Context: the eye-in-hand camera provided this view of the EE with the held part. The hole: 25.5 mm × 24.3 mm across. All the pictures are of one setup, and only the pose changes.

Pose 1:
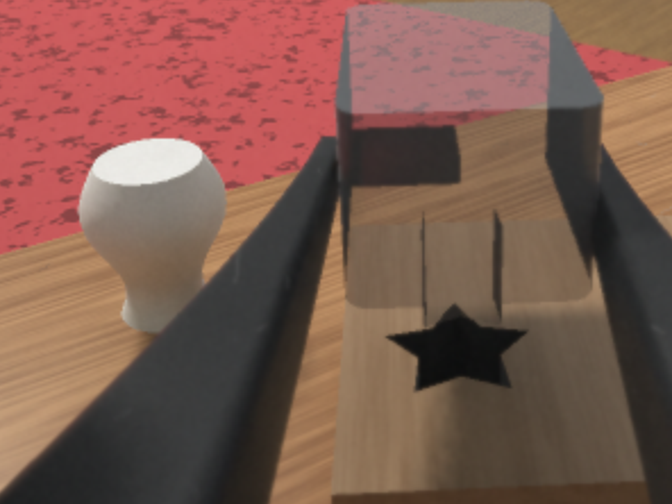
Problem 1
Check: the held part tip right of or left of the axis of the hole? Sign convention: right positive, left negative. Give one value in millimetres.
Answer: -0.1
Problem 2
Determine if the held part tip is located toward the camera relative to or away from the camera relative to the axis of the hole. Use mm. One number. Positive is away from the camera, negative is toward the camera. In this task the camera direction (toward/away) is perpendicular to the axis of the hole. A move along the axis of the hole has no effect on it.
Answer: 2.1
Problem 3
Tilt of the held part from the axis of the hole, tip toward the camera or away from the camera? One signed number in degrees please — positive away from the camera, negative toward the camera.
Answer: 0.0
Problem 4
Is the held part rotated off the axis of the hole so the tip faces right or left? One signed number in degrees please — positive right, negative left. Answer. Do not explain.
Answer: 0.0
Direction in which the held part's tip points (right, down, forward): [0.01, 0.93, 0.37]

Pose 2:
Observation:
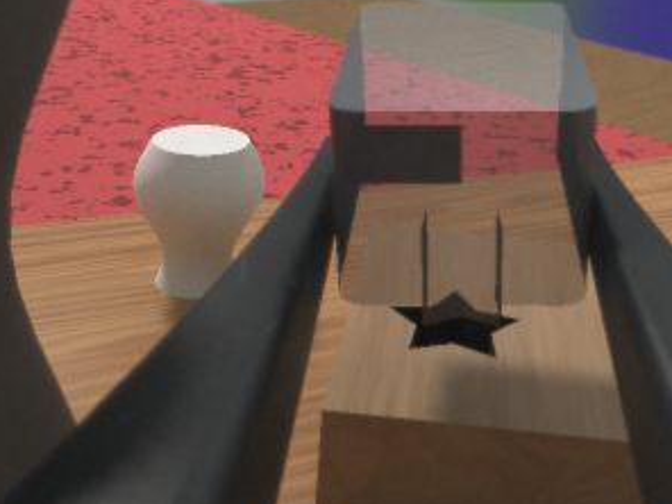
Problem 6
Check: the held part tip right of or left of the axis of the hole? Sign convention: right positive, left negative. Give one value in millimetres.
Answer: 0.8
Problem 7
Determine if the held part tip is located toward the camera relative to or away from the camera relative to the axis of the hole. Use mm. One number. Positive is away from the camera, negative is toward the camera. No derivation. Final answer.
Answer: -14.2
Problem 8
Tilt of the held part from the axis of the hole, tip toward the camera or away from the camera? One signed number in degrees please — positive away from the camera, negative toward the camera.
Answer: 7.3
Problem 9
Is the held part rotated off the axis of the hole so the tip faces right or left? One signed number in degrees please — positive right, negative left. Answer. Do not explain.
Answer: 5.2
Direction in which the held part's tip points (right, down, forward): [0.01, 0.93, 0.37]

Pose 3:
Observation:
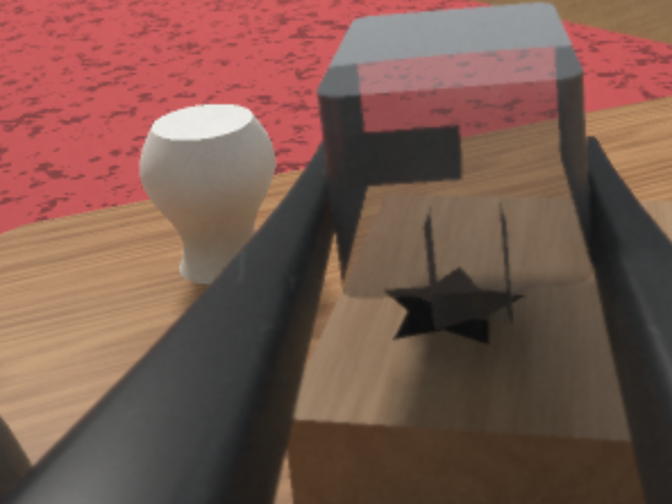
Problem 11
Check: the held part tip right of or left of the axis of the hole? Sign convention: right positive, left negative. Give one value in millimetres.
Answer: 4.0
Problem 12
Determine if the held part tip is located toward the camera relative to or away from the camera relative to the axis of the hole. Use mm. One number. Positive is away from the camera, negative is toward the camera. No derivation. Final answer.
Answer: -3.9
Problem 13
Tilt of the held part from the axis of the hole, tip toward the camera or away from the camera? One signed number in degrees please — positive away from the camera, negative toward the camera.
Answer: -2.7
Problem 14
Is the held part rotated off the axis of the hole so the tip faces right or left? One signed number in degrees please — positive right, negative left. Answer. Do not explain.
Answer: 2.4
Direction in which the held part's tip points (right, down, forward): [0.09, 0.95, 0.28]

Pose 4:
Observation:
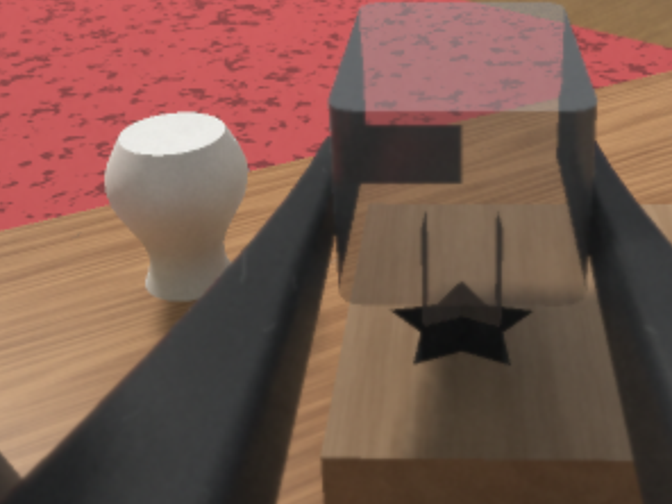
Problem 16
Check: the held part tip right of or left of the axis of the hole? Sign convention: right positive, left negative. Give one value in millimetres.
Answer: 0.0
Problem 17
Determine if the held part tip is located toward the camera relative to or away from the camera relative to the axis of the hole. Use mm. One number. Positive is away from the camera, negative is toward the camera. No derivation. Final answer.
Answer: 0.0
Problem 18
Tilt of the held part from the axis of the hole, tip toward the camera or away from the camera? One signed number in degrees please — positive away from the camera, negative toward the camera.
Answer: 0.0
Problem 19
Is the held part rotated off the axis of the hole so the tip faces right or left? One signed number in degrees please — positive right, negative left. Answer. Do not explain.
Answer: 0.0
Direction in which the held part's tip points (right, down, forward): [0.01, 0.93, 0.37]

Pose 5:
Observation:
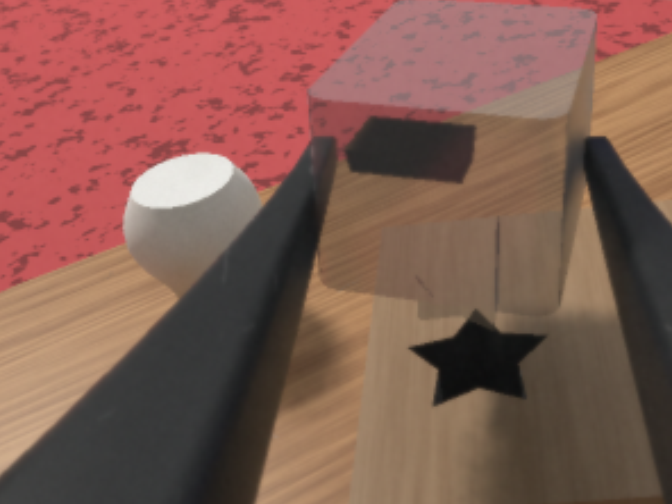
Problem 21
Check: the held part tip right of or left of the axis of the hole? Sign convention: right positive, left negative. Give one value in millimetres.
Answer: -0.4
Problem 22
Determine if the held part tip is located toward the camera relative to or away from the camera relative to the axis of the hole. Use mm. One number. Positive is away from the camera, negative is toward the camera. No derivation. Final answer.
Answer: 0.8
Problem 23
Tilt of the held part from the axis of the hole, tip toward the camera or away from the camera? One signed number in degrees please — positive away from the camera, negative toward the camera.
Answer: -4.1
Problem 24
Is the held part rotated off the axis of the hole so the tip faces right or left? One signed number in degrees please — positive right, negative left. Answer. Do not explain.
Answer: -6.9
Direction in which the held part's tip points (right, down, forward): [0.01, 0.93, 0.37]

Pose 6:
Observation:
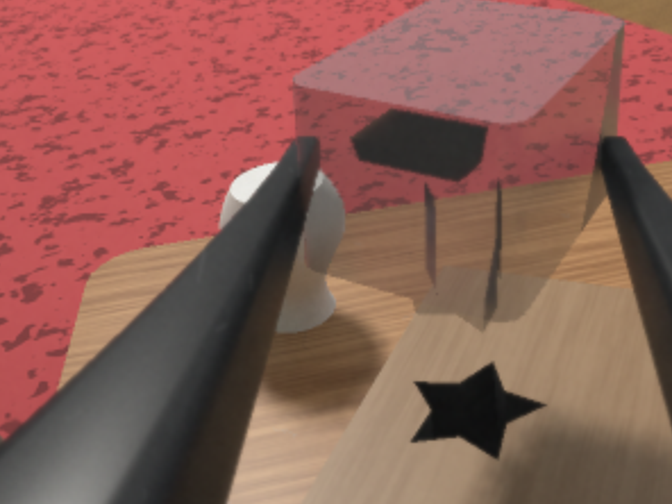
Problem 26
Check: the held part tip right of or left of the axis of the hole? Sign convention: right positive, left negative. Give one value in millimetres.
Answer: 1.2
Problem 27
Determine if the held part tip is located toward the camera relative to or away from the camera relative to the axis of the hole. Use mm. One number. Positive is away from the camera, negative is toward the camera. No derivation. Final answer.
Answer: 0.7
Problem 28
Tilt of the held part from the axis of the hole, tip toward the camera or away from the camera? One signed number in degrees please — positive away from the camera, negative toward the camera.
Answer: -0.1
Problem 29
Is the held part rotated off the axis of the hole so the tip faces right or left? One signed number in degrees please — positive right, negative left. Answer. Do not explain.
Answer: -3.8
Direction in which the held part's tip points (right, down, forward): [0.01, 0.93, 0.37]

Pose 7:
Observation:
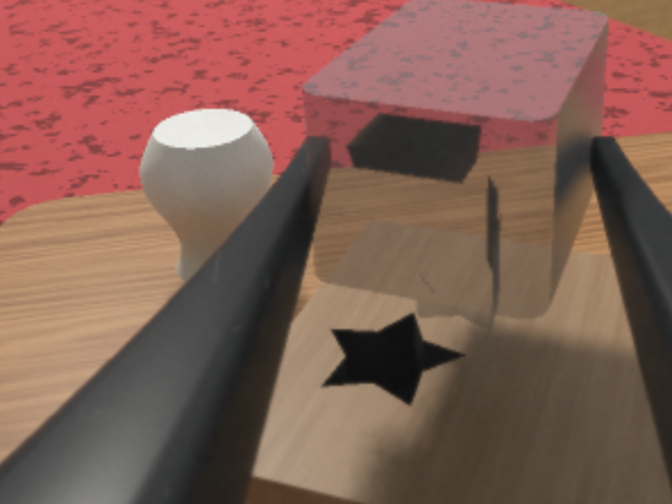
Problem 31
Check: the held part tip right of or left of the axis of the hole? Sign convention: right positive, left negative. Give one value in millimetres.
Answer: 13.9
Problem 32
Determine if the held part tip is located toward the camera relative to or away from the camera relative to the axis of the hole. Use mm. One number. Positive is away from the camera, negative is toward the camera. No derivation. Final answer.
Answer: 2.2
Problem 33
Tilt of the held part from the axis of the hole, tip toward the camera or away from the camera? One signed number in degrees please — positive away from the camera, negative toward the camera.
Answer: 0.0
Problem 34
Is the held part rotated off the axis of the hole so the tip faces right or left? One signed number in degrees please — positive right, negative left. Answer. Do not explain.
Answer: 0.0
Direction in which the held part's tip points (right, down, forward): [0.01, 0.93, 0.37]

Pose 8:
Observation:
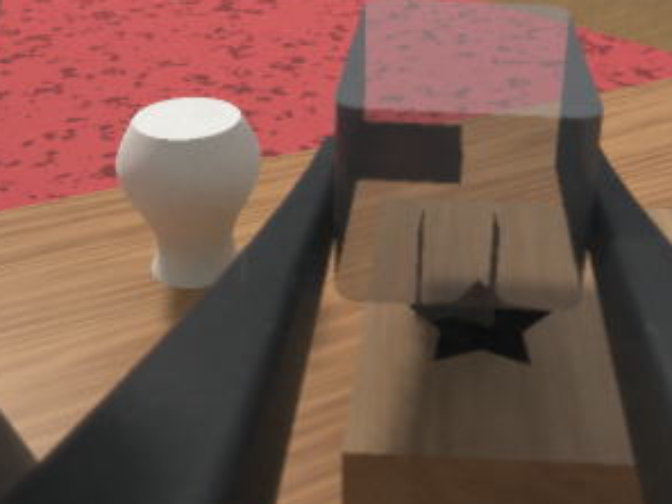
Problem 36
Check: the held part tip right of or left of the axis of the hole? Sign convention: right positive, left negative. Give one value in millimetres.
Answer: -4.7
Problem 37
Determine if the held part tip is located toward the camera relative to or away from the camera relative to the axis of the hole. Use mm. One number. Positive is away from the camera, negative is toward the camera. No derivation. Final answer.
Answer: 1.3
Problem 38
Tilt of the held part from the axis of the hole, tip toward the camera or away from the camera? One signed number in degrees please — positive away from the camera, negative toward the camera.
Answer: 0.3
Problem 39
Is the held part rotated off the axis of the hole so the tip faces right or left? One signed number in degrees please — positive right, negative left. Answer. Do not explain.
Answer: -0.2
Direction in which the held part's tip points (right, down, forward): [-0.04, 0.93, 0.38]
